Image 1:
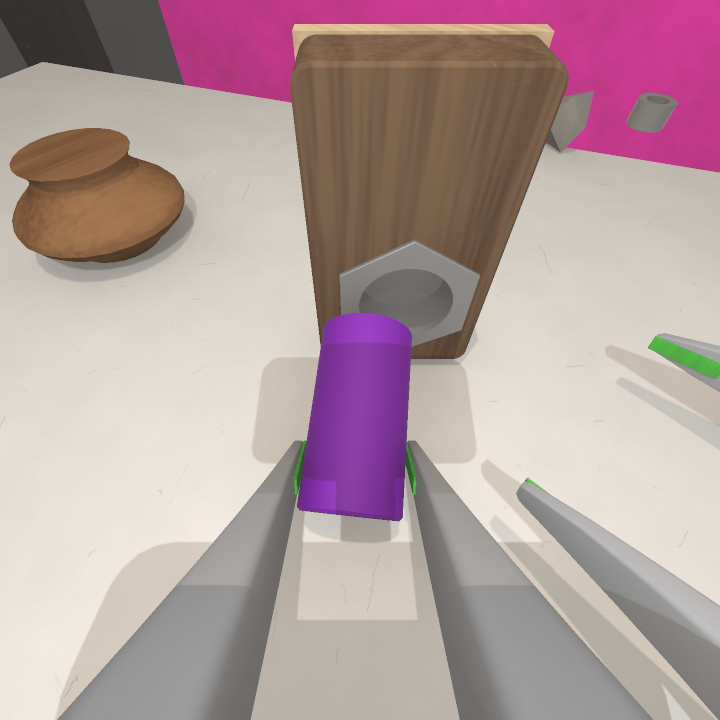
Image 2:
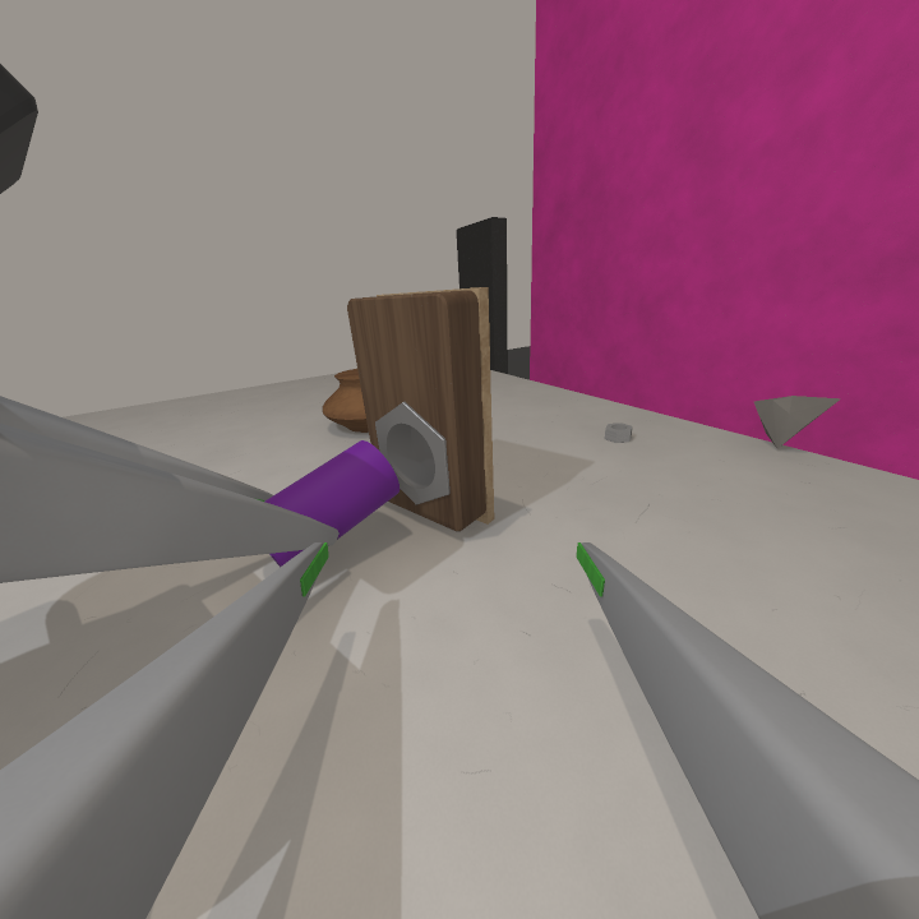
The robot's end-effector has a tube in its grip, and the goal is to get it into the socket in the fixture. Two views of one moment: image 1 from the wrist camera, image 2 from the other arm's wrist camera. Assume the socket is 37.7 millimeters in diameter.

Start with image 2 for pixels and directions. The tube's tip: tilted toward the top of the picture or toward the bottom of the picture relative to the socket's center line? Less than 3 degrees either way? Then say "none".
Up
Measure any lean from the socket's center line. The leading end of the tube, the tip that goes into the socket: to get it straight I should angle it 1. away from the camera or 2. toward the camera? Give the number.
1
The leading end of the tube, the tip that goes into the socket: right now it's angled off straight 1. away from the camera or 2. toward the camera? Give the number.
2
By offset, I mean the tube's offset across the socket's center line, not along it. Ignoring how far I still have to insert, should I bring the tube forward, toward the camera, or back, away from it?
I should bring it forward.
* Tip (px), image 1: (367, 335)
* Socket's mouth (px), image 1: (405, 305)
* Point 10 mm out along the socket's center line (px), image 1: (407, 324)
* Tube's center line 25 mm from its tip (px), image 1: (361, 394)
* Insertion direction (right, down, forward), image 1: [0.00, -0.81, 0.58]
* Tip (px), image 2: (378, 468)
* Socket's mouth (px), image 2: (409, 457)
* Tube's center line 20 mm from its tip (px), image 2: (348, 488)
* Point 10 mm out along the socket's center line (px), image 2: (395, 463)
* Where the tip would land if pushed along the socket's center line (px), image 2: (392, 461)
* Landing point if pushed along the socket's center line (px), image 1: (366, 316)
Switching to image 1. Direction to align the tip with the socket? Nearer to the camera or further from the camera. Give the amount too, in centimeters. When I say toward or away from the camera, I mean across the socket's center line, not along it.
0.47 cm nearer
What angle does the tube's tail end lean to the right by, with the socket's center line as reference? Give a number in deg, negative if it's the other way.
-7
